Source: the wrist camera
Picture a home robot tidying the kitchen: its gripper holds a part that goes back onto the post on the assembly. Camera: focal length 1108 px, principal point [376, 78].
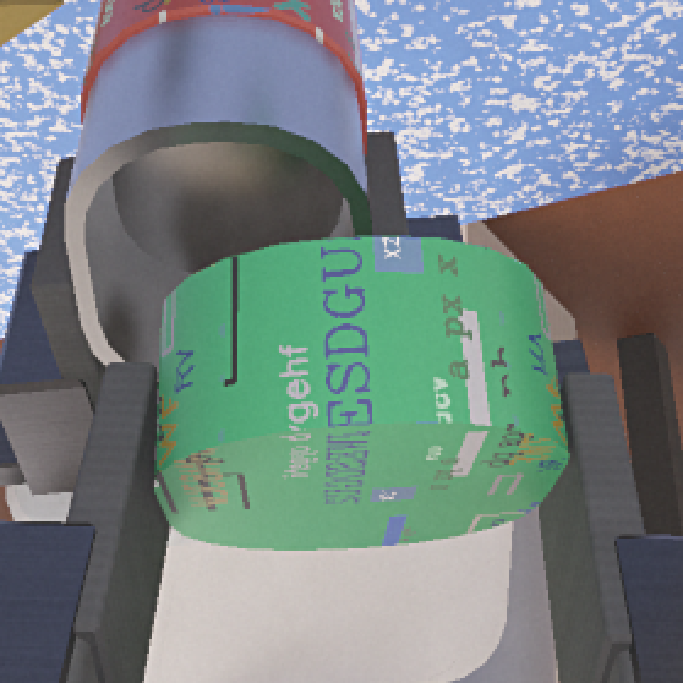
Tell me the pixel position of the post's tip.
[223, 276]
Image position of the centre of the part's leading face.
[351, 336]
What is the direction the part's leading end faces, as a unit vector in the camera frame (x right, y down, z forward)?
[-0.07, -0.83, 0.55]
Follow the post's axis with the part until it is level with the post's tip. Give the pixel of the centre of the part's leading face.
[345, 263]
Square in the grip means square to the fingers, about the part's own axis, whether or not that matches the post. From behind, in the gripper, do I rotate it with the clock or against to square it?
against
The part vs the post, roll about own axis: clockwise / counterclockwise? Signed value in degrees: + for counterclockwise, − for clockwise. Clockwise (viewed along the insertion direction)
0
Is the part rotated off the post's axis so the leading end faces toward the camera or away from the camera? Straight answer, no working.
toward
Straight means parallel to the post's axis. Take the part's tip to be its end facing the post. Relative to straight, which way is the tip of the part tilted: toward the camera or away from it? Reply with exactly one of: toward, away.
toward
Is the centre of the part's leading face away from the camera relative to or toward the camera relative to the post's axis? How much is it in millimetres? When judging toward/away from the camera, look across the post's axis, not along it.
toward, 1.8 mm
